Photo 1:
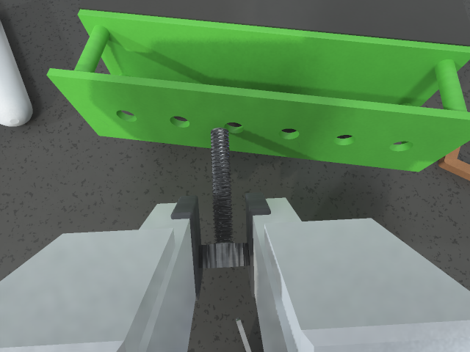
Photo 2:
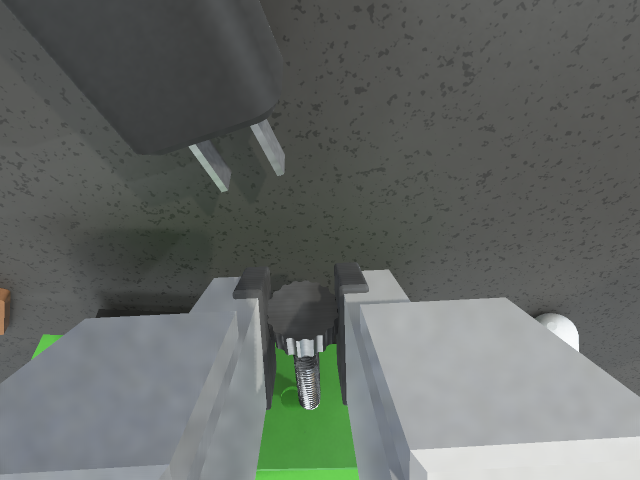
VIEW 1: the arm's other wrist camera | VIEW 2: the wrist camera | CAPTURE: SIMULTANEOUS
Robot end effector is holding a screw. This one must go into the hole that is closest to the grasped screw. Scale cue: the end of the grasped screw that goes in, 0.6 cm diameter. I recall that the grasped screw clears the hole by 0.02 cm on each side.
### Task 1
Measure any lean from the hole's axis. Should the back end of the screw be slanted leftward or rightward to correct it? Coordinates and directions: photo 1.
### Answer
It should be slanted leftward.

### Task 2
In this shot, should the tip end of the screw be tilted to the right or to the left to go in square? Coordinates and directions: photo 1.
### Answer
It should be tilted to the right.

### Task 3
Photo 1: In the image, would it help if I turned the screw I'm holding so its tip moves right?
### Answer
Yes

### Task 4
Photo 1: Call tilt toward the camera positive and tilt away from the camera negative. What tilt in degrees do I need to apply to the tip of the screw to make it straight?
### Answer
-5°

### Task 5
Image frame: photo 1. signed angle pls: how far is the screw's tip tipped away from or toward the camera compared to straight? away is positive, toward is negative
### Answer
-5°

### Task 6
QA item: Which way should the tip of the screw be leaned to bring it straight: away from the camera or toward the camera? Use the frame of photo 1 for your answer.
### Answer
The tip should be leaned 5° away from the camera.

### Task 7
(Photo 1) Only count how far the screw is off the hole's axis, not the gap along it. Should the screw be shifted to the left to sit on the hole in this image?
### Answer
No

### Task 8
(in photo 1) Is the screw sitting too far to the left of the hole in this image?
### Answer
Yes
